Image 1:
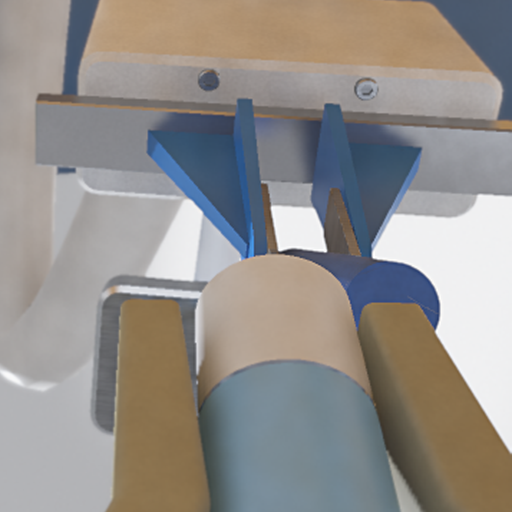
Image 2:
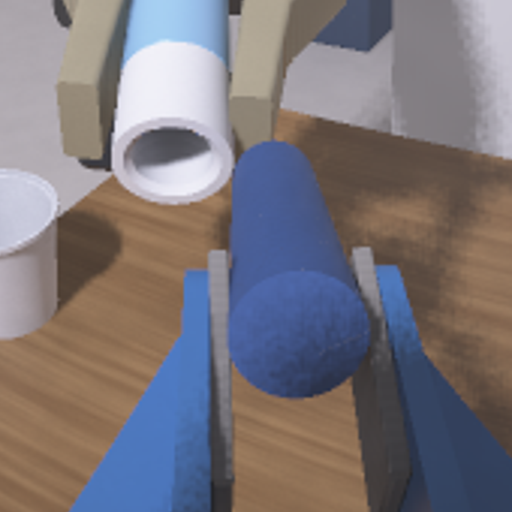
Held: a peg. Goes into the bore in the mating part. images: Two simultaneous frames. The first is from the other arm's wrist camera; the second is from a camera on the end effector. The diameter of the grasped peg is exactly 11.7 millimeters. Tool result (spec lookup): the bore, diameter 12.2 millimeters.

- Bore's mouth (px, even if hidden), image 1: (272, 317)
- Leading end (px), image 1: (391, 309)
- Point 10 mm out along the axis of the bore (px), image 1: (266, 268)
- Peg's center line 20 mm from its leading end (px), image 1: (350, 296)
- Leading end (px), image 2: (273, 180)
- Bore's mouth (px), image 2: (172, 162)
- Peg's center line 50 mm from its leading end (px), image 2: (291, 290)
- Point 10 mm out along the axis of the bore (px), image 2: (169, 211)
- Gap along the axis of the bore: 4.1 mm
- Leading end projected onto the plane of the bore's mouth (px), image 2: (271, 160)
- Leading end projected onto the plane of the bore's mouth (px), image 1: (398, 330)
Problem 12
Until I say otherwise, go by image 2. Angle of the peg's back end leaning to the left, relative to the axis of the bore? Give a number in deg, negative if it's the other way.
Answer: 1
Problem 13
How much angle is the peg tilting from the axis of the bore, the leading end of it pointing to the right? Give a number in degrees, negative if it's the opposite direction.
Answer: 1
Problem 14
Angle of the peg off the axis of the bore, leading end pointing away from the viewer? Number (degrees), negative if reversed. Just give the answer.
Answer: 33
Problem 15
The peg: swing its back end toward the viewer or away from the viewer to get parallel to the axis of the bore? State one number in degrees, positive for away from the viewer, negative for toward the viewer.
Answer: 33
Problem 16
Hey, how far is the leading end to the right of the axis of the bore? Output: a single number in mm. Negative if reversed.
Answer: 14.7
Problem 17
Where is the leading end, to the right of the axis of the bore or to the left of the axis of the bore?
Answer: Right
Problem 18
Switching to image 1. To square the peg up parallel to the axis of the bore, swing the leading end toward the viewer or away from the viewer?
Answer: Away
